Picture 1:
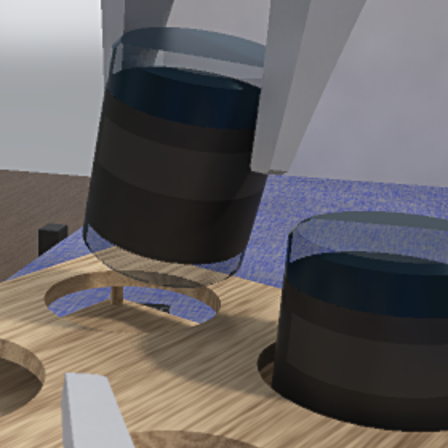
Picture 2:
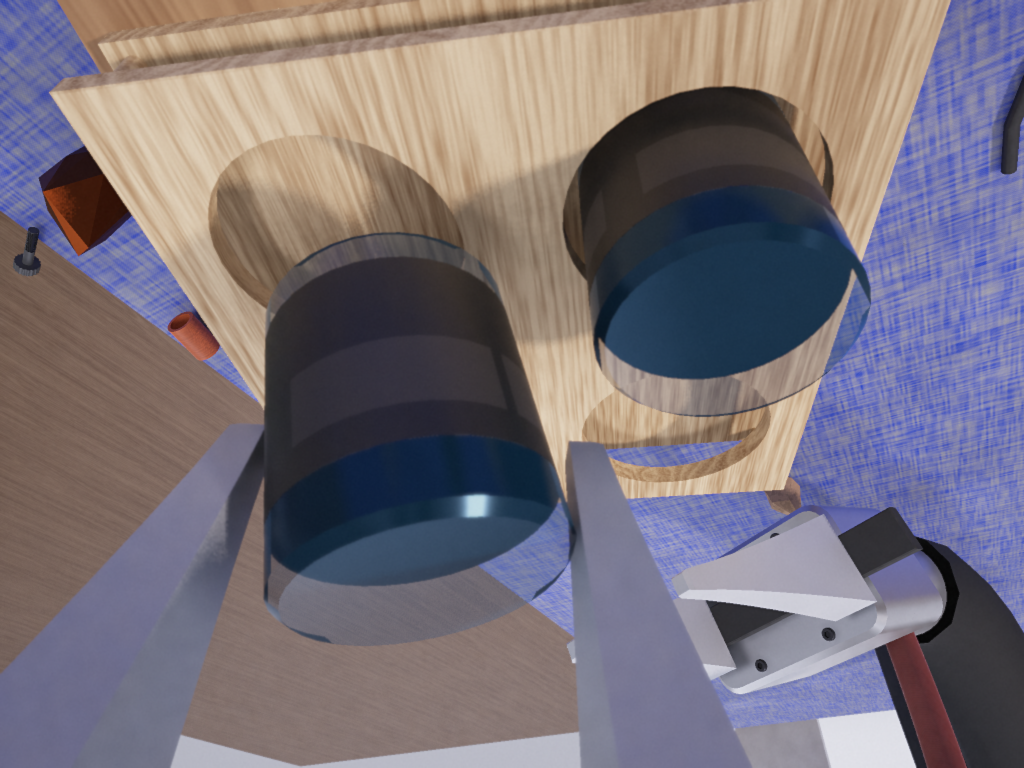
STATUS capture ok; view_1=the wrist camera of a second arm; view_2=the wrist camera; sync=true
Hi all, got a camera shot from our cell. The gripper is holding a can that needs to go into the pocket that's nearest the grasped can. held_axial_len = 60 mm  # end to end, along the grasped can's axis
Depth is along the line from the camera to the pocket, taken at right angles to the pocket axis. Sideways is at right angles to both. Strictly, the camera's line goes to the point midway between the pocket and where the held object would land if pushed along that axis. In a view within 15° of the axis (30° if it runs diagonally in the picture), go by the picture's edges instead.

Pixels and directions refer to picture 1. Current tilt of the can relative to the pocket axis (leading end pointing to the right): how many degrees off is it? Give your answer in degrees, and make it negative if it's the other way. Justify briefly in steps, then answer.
Leading end at (160, 248)
50 mm back along its center line: (196, 88)
If it were straight, that would be at (169, 79)
The difference has a component of 26.7 px to the right
At about 3.66 px/mm, that's 26.7 / 3.66 = 7.3 mm
Its back end leans asin(7.3 / 50) = 8° that way, so its leading end points to the left
=> -8
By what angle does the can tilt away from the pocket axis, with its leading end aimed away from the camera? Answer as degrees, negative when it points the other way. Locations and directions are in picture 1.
11
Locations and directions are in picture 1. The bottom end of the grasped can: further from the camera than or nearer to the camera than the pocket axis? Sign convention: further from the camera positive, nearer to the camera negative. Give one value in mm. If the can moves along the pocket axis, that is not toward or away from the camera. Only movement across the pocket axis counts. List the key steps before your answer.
Picture 1: leading end at (160, 248), pocket at (131, 298)
Picture 2: leading end at (388, 320), pocket at (340, 251)
Let g be the gap along the axis, d the offset away from picture 1's camera, and s the offset to the right in picture 1
s ≈ 8.6 mm
In picture 1 it looks 15.6 mm out along the axis: 0.93 g + 0.36 d - 0.01 s = 15.6
In picture 2 it looks 13.4 mm across the axis (right is positive): -0.93 d + 0.36 s = 13.4
Solving: g = 21.2 mm, d = -11.1 mm
=> -11.1
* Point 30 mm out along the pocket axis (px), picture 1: (134, 210)
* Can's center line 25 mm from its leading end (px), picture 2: (402, 412)
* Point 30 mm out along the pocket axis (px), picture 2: (312, 344)
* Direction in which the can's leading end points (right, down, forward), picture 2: [-0.23, -0.76, 0.61]
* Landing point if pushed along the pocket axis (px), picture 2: (400, 258)
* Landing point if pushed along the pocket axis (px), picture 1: (157, 311)
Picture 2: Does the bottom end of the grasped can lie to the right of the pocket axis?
Yes
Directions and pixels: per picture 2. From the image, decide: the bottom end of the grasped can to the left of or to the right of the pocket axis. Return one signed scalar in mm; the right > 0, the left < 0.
13.6
